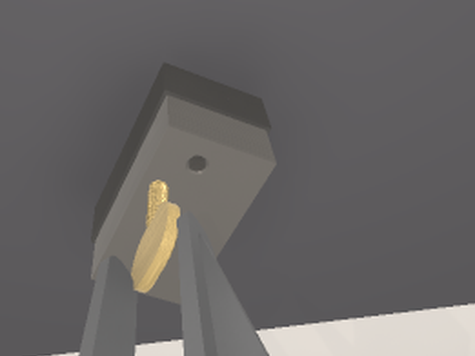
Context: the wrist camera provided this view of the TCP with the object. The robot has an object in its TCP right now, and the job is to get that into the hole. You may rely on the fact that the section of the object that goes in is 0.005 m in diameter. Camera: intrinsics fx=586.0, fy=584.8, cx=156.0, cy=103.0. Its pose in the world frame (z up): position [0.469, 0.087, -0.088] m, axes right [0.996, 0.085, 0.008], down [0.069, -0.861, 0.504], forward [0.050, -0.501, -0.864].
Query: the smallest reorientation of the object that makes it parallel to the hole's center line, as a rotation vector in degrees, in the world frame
[-1, 3, 0]
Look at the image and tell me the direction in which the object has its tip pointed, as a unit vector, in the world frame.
[0.05, 0.02, -1.00]
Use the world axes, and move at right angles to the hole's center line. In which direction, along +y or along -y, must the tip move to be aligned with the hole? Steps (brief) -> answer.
Move right ≈ 11.1 mm, along [0.99, 0.16, 0.00]
Move to the far side ≈ 12.6 mm, along [0.16, -0.99, 0.00]
y: 11.1 × 0.16 + 12.6 × -0.99 = -10.7 mm
=> -y
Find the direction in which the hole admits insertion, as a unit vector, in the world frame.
[0.00, 0.00, -1.00]
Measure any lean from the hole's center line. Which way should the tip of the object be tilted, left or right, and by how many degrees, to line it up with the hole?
Left, 3 degrees
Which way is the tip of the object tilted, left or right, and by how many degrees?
Right, 3 degrees
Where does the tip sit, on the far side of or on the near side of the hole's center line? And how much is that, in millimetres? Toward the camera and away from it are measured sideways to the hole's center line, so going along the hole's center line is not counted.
near side, 12.6 mm
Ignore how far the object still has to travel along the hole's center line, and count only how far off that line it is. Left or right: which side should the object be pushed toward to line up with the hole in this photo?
right
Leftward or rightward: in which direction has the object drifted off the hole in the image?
Leftward
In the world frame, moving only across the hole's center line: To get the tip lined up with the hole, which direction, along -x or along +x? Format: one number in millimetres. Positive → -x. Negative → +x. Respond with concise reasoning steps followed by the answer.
Move right ≈ 11.1 mm, along [0.99, 0.16, 0.00]
Move to the far side ≈ 12.6 mm, along [0.16, -0.99, 0.00]
x: 11.1 × 0.99 + 12.6 × 0.16 = 13.0 mm
=> -13.0
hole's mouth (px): (197, 164)
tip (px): (158, 187)
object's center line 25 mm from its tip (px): (154, 260)
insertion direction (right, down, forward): [-0.01, -0.50, 0.86]
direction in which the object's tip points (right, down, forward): [0.04, -0.51, 0.86]
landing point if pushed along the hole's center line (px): (157, 132)
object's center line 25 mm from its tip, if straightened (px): (160, 259)
